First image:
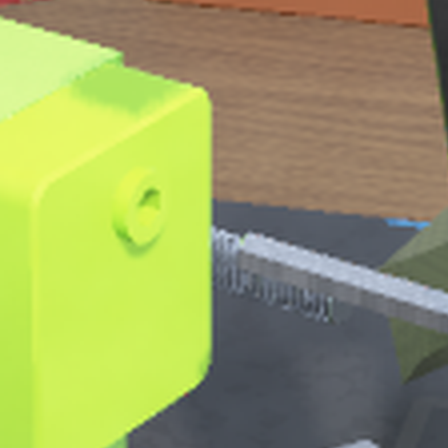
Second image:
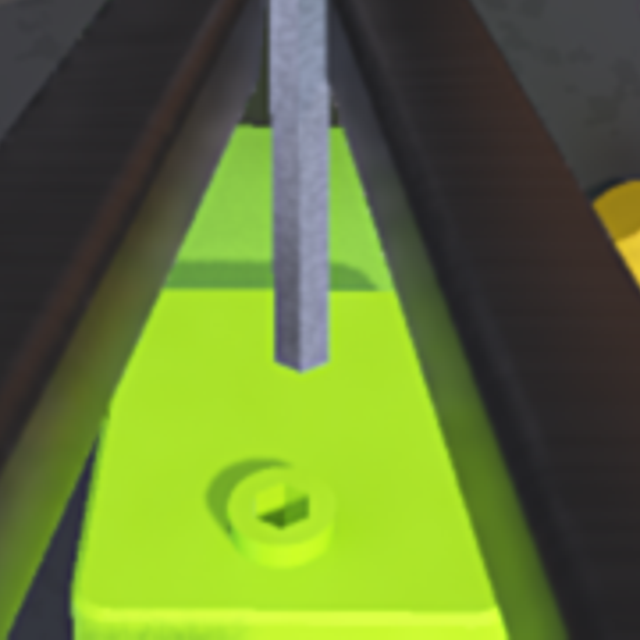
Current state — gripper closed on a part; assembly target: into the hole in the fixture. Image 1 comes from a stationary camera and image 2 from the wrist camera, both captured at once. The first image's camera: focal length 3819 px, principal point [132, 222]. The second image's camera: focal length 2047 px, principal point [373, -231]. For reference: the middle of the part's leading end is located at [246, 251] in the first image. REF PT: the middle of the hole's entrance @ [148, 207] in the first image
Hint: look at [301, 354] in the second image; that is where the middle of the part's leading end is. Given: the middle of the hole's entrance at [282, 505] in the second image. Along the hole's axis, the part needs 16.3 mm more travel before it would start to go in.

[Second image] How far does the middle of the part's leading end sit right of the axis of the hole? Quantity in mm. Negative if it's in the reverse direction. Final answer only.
1.8

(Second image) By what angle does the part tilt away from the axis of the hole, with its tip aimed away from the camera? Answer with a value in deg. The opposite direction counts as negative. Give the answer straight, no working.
0.0

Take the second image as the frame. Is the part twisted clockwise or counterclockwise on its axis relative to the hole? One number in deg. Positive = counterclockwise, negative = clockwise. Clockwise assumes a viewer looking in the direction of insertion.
0.3

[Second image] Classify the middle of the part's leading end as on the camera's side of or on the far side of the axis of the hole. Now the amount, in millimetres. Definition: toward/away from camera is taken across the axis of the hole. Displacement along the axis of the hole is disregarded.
0.8 mm to the far side

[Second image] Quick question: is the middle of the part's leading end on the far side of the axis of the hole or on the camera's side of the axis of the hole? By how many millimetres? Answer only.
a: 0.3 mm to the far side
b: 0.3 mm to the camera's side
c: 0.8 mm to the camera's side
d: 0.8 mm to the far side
d

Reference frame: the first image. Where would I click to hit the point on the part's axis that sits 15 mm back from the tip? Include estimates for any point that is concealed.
[346, 282]

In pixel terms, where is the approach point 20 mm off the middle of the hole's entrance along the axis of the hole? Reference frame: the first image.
[278, 247]

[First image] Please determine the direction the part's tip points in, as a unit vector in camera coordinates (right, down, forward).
[-0.81, -0.25, 0.53]

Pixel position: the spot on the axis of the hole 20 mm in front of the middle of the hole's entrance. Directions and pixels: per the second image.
[280, 326]

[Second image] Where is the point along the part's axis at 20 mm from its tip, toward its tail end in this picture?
[300, 162]

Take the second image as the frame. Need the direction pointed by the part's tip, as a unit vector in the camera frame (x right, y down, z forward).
[-0.01, 0.91, 0.40]

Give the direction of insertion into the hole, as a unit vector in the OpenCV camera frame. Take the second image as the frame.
[-0.01, 0.91, 0.40]

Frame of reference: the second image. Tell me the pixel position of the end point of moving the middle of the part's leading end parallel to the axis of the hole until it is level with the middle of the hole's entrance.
[302, 499]

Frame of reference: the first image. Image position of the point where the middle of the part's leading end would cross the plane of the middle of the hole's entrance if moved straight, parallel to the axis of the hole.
[140, 218]

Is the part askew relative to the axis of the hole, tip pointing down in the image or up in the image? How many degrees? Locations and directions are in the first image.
0.0 deg

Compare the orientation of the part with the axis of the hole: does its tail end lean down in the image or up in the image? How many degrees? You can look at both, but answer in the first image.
0.0 deg
